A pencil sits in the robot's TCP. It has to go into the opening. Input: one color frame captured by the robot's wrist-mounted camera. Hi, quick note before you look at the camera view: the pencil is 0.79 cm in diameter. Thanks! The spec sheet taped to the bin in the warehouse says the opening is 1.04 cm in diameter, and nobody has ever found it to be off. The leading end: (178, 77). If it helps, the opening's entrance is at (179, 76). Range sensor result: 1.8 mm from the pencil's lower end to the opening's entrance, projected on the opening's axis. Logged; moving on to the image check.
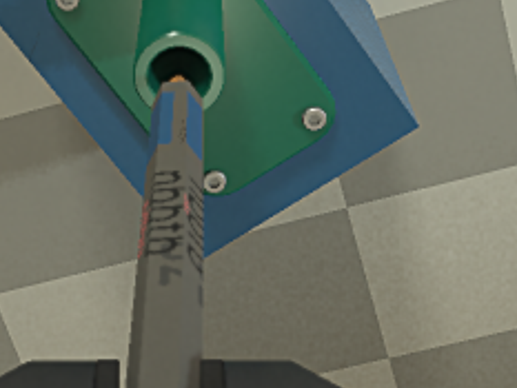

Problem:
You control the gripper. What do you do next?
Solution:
It's lined up and straight, so push it straight in.
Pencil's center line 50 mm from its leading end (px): (171, 234)
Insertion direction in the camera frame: [0.02, -0.37, 0.93]
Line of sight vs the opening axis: 23.1 degrees
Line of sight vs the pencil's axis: 23.1 degrees
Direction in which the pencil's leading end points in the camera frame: [0.02, -0.37, 0.93]
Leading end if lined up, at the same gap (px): (178, 80)
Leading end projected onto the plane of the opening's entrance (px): (178, 72)
